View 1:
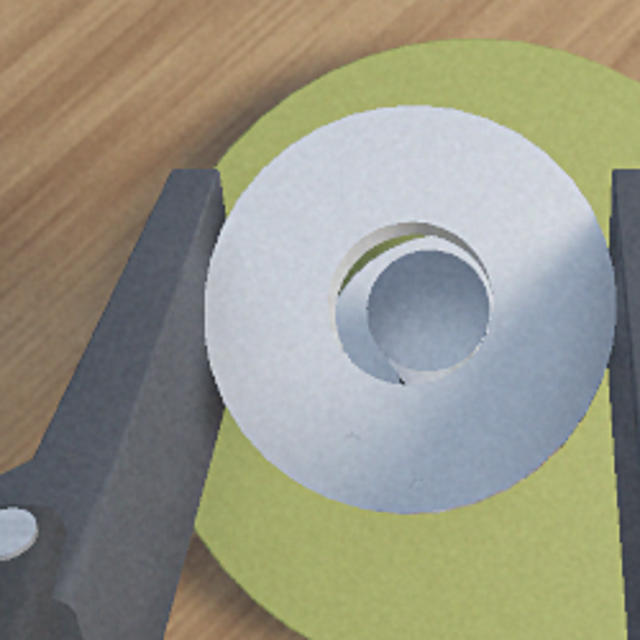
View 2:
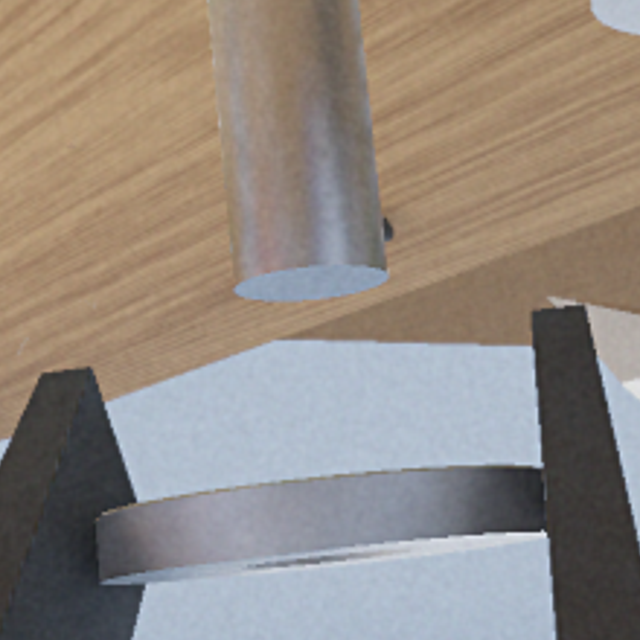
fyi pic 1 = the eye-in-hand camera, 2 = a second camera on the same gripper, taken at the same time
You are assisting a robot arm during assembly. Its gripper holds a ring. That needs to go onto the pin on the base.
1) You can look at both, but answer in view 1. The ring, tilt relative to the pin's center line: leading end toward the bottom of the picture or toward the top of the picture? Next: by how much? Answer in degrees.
0.0°

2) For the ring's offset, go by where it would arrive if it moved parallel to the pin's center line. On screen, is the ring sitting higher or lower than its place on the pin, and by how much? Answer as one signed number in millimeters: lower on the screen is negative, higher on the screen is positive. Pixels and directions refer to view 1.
-3.7 mm

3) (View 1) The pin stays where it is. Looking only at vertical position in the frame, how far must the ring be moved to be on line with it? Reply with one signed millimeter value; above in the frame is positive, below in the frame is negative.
+3.7 mm

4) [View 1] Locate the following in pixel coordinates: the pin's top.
x=428, y=309

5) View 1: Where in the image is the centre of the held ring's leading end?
x=414, y=311

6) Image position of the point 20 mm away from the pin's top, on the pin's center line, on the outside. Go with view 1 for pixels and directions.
x=415, y=277

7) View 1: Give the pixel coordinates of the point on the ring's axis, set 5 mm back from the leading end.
x=410, y=303

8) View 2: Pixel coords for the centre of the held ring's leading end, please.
x=325, y=496

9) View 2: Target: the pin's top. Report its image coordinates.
x=311, y=283

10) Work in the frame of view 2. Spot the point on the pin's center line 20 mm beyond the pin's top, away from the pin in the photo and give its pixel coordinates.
x=332, y=493

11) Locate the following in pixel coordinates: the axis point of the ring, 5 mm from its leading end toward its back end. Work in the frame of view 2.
x=330, y=551

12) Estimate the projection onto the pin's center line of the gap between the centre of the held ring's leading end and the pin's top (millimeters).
20.5 mm

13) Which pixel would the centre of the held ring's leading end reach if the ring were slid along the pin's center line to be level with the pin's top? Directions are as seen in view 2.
x=303, y=276

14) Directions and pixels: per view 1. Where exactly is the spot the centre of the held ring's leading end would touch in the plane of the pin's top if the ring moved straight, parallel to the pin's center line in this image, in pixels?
x=428, y=341
